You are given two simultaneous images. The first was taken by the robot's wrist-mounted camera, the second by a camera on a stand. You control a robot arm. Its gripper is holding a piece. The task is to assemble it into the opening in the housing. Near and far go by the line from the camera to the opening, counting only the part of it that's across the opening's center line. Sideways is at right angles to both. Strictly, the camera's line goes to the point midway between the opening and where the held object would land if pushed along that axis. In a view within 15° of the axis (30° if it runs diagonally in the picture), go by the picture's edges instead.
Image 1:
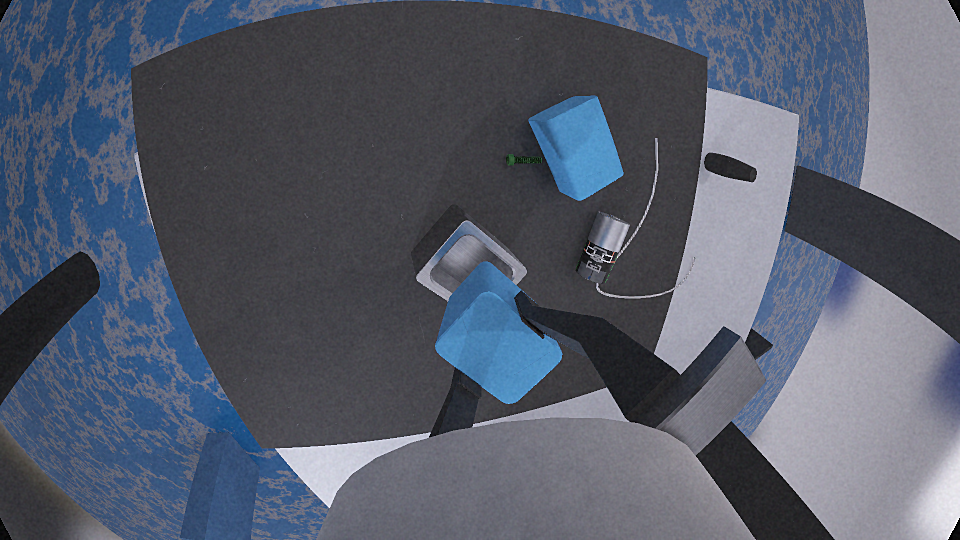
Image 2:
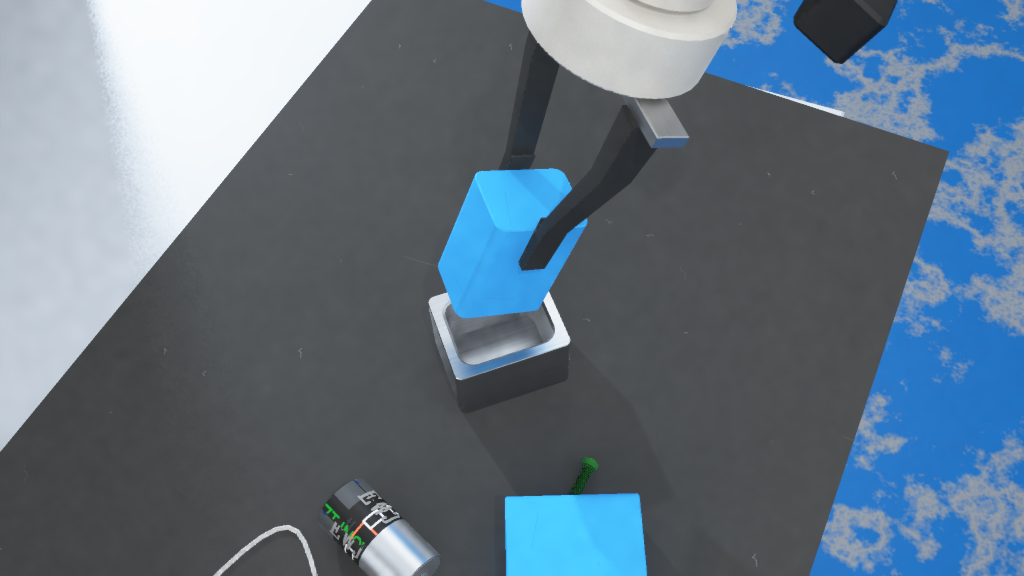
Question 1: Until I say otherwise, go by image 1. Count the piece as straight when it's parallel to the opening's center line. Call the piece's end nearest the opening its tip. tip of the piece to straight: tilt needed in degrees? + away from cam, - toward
-19.7°
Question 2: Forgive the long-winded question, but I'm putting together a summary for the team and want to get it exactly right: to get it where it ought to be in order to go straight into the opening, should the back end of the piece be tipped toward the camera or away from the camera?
Away
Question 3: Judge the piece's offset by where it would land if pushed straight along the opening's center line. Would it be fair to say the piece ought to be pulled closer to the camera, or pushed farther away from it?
pulled
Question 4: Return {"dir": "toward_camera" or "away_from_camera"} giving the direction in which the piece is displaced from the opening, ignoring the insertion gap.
{"dir": "away_from_camera"}
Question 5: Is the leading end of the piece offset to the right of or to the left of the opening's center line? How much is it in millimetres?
1.5 mm right
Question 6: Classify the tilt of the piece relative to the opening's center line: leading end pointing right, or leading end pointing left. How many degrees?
7.2 degrees right
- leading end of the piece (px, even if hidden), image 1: x=493, y=304
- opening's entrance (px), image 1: x=474, y=275
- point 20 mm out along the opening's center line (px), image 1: x=481, y=288
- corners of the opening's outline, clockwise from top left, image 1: x=466, y=231, x=517, y=273, x=480, y=312, x=427, y=277
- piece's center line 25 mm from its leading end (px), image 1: x=495, y=318
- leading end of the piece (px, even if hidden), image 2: x=489, y=286
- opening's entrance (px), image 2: x=498, y=320
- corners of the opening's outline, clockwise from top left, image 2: x=441, y=304, x=530, y=276, x=556, y=336, x=464, y=366
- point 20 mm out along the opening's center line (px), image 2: x=496, y=302
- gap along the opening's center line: 38.9 mm
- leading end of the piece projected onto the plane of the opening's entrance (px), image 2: x=492, y=322
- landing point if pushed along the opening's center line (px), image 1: x=477, y=277
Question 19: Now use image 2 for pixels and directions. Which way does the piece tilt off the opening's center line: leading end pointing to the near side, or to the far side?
near side
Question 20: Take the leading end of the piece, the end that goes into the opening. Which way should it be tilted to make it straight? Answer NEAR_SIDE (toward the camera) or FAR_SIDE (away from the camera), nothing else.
FAR_SIDE
